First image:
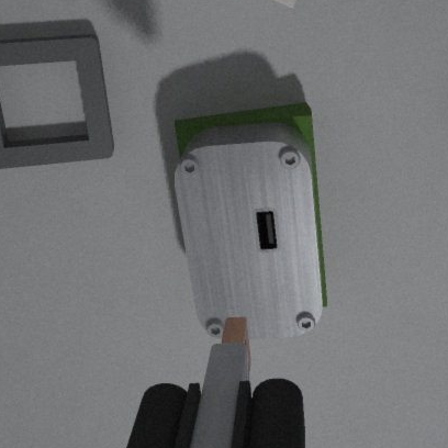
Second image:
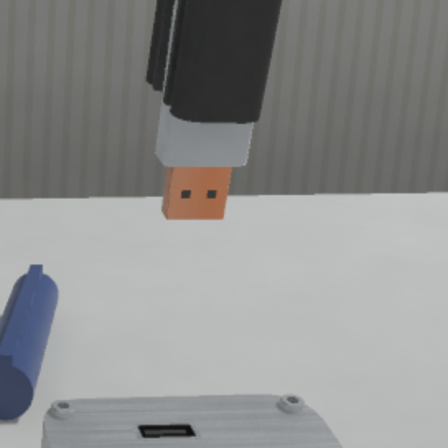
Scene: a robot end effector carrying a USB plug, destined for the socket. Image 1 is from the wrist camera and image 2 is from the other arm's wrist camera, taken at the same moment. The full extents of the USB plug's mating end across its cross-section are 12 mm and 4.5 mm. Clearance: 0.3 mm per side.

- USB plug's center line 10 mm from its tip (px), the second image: (198, 169)
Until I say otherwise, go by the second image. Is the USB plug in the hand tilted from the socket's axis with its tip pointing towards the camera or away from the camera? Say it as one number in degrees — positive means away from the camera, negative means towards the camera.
0
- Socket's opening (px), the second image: (166, 431)
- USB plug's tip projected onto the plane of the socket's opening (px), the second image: (158, 438)
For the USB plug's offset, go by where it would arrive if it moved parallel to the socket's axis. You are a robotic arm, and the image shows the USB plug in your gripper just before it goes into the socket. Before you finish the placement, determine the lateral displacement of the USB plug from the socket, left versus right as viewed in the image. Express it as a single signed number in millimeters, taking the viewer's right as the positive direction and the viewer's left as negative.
-1.4 mm
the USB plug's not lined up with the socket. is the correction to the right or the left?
to the right
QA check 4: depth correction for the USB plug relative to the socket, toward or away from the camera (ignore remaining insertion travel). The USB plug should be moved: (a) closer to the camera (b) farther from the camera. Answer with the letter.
b
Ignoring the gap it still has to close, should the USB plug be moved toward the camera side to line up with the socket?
No
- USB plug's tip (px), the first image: (238, 339)
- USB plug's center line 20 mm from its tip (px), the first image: (228, 405)
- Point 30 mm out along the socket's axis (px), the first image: (260, 285)
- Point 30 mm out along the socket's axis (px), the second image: (183, 316)
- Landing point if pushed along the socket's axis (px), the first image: (256, 223)
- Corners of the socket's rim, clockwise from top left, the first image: (255, 212), (273, 210), (277, 248), (260, 249)
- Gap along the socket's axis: 55.3 mm
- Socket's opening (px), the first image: (266, 230)
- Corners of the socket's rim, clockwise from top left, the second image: (136, 425), (190, 424), (196, 436), (142, 438)
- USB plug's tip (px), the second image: (192, 215)
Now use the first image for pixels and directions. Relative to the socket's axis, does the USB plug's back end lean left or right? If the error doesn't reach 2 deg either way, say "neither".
neither
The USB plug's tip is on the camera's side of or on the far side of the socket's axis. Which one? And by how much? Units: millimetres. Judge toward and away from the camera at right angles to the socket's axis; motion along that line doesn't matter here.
1.8 mm to the camera's side
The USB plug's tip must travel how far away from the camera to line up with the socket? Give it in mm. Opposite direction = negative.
+1.8
